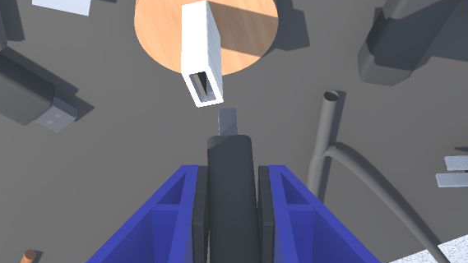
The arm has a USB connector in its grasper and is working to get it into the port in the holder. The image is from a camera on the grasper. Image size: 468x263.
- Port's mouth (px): (202, 87)
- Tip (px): (227, 124)
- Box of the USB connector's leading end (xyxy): [218, 107, 236, 141]
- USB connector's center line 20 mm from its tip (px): (230, 185)
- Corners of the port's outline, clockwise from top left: (188, 74), (205, 70), (216, 99), (200, 102)
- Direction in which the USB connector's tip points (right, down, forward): [-0.04, -0.77, 0.64]
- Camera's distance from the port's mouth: 17.9 cm
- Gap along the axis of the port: 22.3 mm
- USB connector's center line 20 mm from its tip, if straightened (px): (230, 190)
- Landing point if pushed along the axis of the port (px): (224, 62)
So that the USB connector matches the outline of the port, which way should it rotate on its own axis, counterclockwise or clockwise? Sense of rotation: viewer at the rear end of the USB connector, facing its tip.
Counterclockwise
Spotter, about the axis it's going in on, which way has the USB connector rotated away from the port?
Clockwise
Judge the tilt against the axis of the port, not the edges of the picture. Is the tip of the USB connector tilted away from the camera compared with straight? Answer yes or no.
yes
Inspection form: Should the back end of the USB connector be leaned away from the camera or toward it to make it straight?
The back end should be leaned 5.3° away from the camera.
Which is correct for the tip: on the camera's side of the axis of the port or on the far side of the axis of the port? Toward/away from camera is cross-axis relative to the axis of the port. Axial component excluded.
Camera's side
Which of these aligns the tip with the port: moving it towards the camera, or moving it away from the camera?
Away
